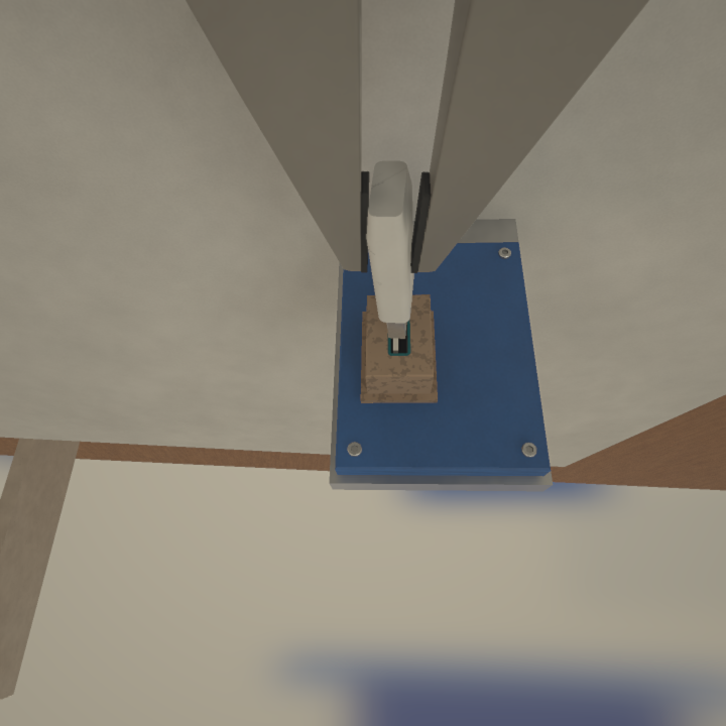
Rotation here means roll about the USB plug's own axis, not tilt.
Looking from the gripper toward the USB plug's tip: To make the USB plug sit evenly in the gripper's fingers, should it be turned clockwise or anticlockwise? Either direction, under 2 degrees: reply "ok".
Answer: Anticlockwise
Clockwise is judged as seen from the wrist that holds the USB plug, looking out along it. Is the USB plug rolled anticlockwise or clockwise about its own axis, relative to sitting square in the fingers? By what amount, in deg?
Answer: 6 degrees clockwise
